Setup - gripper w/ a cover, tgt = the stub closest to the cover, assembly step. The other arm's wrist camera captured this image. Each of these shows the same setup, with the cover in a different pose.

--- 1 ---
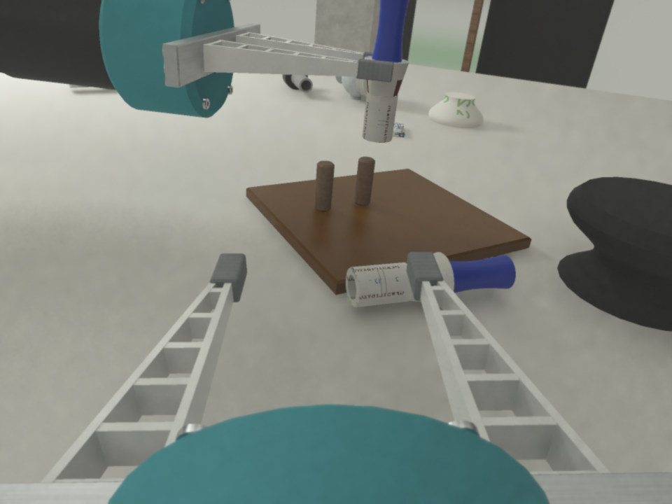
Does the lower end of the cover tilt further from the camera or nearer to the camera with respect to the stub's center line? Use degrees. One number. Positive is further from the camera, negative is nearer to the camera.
0
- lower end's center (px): (377, 138)
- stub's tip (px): (367, 158)
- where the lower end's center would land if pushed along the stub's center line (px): (374, 159)
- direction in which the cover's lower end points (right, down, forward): [-0.08, 0.87, 0.49]

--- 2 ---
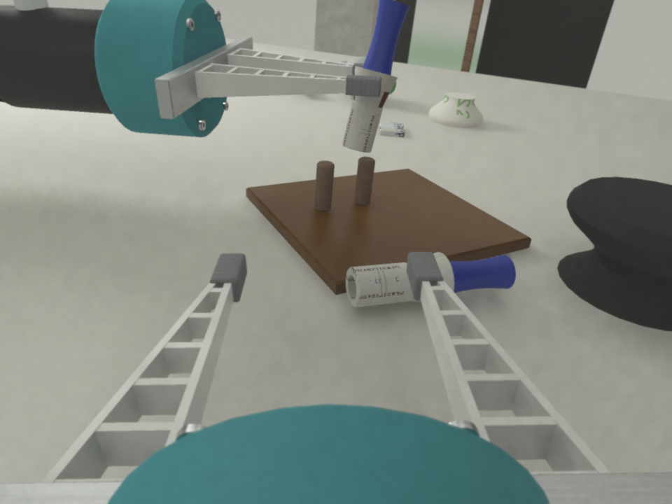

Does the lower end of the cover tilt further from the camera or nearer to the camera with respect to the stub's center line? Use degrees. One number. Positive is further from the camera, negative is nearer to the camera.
-8
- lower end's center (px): (356, 148)
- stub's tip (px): (367, 158)
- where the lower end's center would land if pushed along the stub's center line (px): (355, 159)
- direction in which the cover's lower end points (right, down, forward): [-0.24, 0.90, 0.36]

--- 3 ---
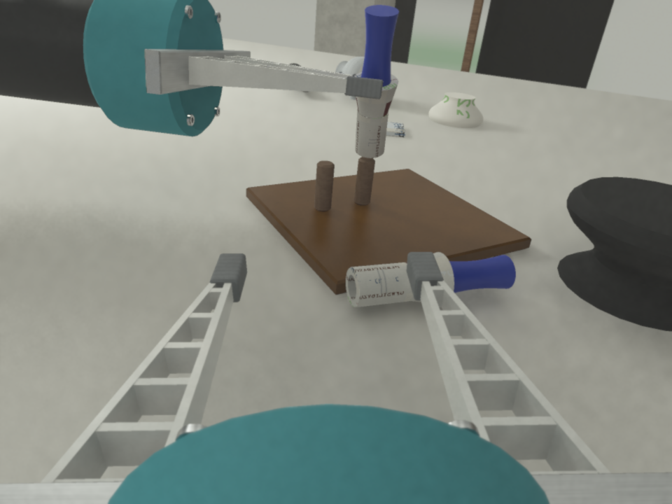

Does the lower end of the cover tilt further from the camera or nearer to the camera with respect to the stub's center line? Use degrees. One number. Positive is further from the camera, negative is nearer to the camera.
15
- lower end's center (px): (369, 150)
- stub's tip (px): (367, 158)
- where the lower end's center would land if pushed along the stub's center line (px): (368, 158)
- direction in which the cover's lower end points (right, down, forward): [-0.03, 0.72, 0.69]
